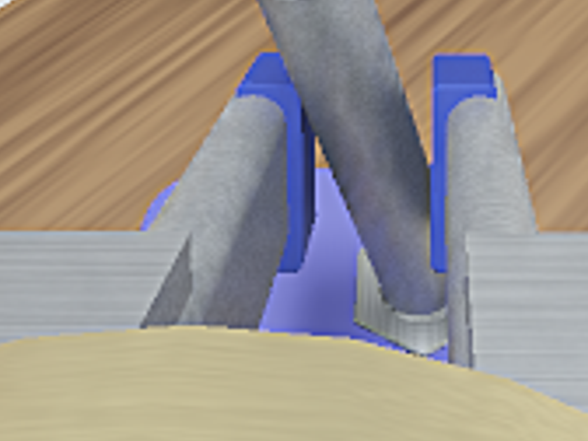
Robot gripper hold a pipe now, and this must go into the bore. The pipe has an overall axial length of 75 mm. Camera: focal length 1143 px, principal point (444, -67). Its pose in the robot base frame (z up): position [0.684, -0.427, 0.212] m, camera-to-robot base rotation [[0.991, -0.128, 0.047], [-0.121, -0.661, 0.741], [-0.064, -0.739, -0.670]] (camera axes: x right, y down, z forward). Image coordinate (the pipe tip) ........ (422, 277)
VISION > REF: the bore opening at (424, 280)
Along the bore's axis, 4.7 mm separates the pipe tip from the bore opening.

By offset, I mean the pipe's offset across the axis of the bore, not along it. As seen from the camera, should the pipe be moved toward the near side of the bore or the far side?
far

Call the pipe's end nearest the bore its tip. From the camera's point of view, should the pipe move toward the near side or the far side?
Toward the far side.

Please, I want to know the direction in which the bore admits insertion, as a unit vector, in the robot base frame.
[0.00, 0.00, -1.00]
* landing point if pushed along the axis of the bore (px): (424, 292)
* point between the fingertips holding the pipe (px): (373, 139)

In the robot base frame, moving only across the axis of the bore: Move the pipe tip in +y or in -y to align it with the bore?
+y
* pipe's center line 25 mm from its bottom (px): (389, 190)

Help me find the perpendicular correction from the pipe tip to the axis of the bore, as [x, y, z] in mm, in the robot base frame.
[0.2, 2.1, 0.0]
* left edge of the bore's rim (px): (379, 287)
